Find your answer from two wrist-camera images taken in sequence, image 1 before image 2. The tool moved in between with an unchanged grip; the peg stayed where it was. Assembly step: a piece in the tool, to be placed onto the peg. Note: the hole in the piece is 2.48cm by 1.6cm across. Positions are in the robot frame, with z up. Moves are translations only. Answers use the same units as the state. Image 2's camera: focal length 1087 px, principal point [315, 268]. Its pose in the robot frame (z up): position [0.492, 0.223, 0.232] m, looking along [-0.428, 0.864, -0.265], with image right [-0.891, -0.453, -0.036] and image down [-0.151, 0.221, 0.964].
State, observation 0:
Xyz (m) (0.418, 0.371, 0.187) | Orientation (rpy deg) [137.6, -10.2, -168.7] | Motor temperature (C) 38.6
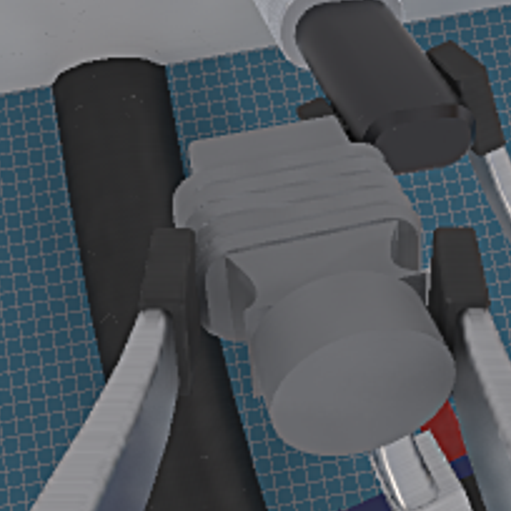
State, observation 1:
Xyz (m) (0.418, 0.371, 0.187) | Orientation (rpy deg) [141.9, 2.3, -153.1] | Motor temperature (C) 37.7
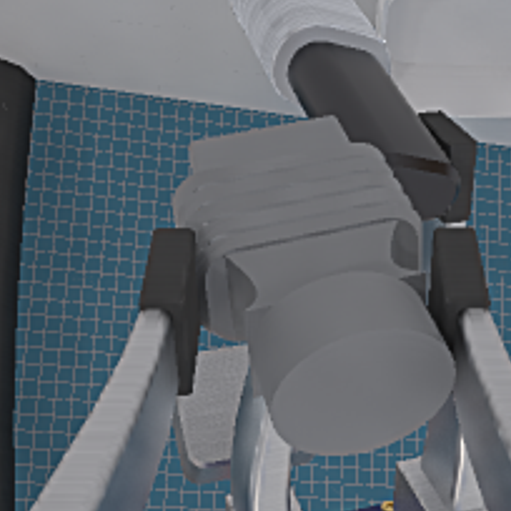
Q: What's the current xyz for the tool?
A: (0.418, 0.371, 0.187)
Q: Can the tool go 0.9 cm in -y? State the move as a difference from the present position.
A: (0.000, -0.009, 0.000)
